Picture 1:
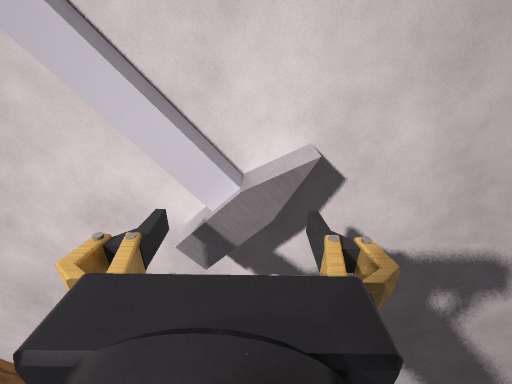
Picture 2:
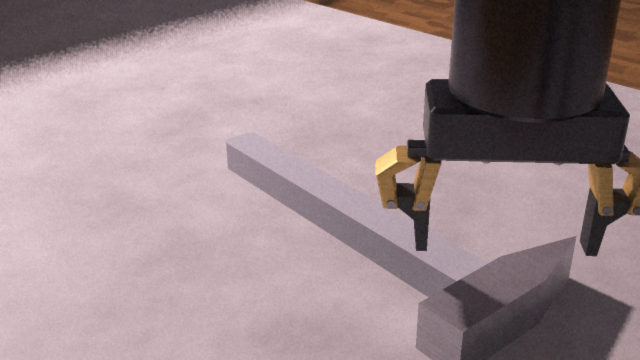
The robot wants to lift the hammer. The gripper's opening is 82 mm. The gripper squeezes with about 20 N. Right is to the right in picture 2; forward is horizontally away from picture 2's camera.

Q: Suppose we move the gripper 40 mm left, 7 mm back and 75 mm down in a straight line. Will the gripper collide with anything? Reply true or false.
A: true
